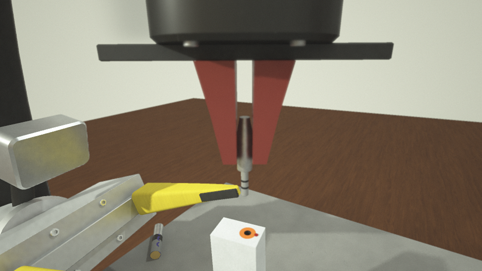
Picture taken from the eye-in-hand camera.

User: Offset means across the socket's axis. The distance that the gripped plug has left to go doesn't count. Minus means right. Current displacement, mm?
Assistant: 0.8 mm
